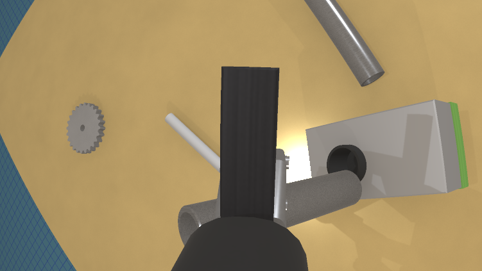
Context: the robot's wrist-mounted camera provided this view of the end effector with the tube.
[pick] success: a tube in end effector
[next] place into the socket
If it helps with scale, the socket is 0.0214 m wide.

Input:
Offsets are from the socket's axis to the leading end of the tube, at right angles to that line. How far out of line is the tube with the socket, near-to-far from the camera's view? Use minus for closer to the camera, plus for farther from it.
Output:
-3 mm
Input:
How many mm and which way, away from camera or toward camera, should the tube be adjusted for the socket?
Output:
3 mm away from the camera.
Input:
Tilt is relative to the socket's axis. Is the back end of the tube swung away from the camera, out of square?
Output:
Yes
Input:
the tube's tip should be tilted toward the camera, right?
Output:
no
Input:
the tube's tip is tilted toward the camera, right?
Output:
yes
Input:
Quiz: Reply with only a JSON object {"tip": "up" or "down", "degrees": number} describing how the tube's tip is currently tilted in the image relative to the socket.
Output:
{"tip": "up", "degrees": 3.6}
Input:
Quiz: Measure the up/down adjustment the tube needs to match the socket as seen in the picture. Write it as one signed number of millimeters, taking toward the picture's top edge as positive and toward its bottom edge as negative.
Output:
+13 mm
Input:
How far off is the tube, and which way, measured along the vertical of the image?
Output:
13 mm toward the bottom
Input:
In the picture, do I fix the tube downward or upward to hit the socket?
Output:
Fix it upward in the picture.
